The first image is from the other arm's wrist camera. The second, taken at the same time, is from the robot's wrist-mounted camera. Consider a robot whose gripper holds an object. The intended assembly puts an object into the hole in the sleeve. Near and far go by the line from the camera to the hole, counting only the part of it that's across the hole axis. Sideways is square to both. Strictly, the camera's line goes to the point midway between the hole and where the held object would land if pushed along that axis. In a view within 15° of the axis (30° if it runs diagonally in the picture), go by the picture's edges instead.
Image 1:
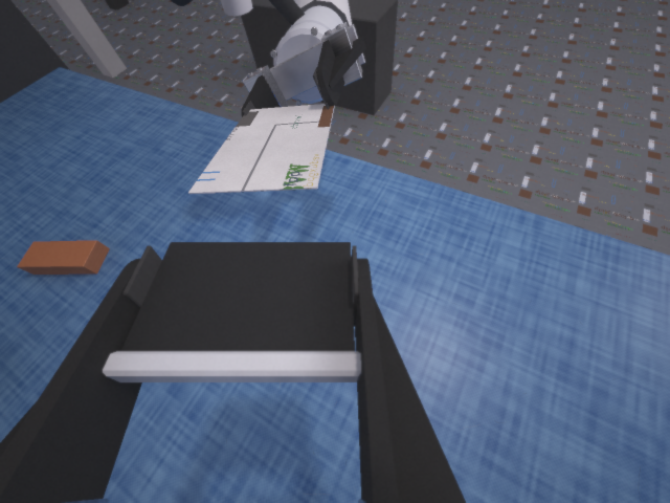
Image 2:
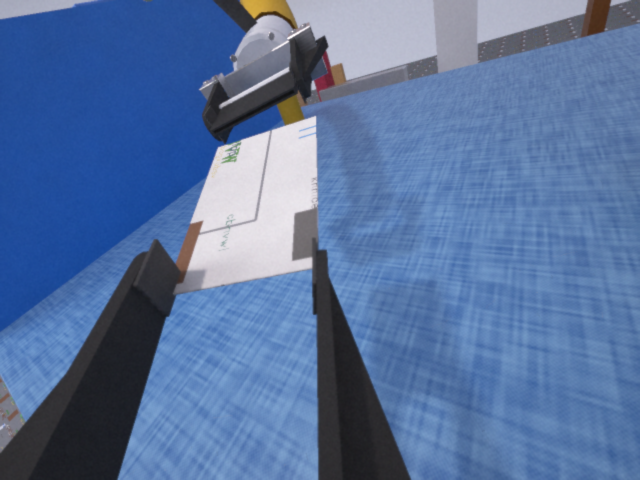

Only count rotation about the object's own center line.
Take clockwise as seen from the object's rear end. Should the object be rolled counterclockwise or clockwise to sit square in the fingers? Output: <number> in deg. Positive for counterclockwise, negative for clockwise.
-18.2
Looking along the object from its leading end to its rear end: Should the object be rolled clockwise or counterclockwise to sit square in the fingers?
counterclockwise
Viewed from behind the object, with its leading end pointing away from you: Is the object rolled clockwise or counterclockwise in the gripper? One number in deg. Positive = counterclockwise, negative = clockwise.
18.2
